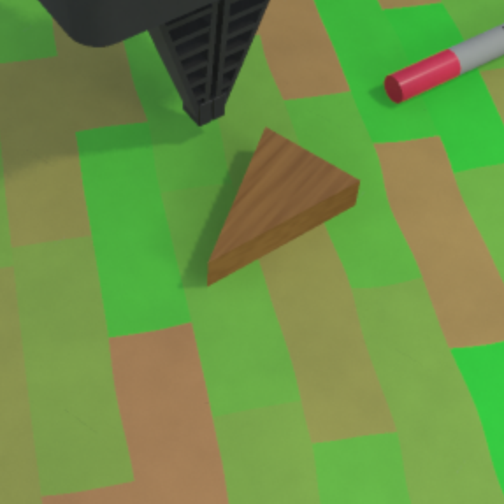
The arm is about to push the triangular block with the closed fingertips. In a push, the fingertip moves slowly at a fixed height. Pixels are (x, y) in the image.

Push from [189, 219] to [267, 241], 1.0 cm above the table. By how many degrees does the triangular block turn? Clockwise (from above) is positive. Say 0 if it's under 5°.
-39
